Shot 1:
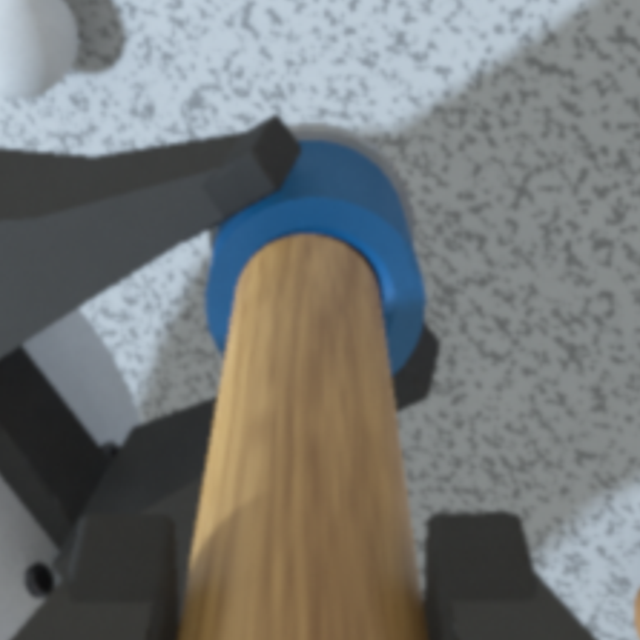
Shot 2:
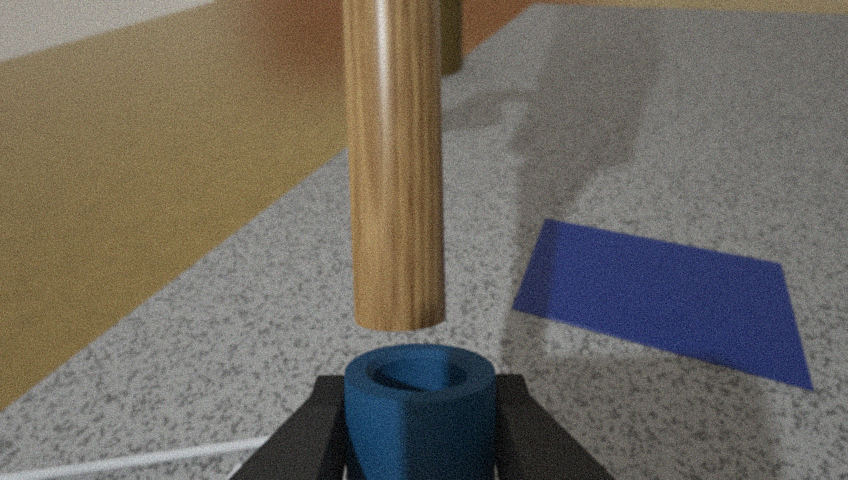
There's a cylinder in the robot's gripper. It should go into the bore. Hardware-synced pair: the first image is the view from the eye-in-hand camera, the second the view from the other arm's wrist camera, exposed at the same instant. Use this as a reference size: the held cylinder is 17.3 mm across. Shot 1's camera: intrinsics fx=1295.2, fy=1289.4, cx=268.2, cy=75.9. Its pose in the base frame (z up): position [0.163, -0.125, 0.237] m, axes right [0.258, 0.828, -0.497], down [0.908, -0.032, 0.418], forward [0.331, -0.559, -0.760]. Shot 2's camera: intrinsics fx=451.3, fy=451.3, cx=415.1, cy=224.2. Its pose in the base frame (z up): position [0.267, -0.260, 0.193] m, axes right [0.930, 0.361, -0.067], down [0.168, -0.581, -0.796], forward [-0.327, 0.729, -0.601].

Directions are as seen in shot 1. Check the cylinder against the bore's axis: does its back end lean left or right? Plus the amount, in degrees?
0.9° left
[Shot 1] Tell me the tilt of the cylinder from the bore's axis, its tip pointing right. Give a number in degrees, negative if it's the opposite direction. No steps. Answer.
0.9
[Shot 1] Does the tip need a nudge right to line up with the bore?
yes
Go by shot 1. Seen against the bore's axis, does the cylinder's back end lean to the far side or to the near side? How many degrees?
0.6° to the near side
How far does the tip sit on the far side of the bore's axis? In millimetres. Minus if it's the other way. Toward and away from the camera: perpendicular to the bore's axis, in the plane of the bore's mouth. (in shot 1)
-3.6
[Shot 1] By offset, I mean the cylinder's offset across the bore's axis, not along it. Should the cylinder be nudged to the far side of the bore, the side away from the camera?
Yes
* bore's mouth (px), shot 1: (315, 303)
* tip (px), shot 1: (307, 303)
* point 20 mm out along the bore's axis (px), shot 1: (318, 368)
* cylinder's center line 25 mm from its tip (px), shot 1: (306, 391)
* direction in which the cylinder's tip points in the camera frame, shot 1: [0.03, -0.18, 0.98]
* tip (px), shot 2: (400, 317)
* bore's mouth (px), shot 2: (419, 367)
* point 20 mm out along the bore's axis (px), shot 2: (419, 262)
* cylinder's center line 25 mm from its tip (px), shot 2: (396, 184)
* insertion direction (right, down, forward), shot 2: [0.01, 1.00, 0.07]
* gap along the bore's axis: 9.4 mm
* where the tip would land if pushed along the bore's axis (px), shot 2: (400, 365)
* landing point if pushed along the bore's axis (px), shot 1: (306, 276)
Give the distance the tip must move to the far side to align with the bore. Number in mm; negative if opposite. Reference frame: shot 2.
-1.2
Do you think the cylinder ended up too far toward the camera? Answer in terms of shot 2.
No
